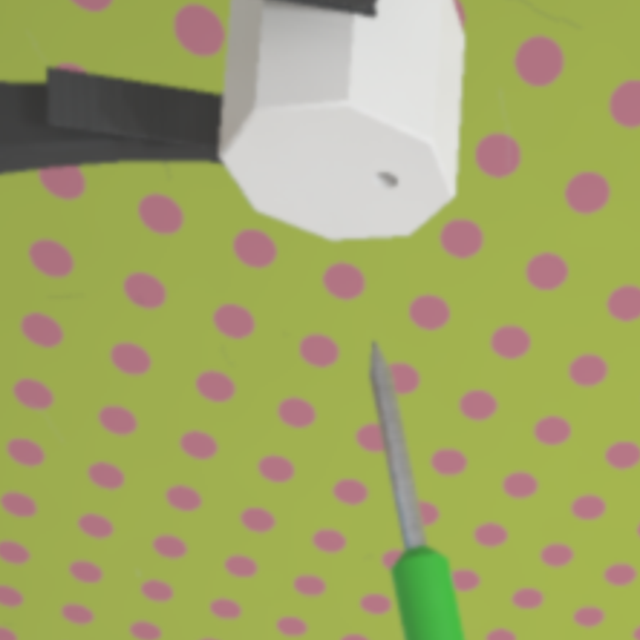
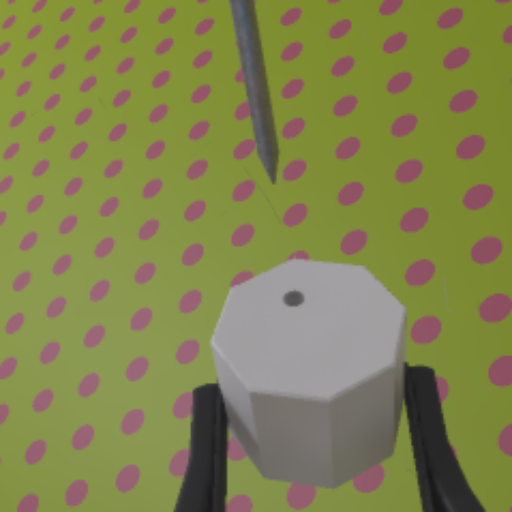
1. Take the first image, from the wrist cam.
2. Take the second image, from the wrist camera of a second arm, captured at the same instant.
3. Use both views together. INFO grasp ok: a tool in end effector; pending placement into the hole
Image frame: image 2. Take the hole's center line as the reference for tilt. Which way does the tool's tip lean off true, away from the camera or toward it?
Toward
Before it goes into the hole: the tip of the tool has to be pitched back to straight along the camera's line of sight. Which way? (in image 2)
Away from the lens
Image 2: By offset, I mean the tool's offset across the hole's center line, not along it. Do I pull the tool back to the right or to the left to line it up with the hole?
right
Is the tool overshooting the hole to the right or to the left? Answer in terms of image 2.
left
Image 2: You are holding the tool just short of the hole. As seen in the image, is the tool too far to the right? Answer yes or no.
No
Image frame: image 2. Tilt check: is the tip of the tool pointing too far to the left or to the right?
right
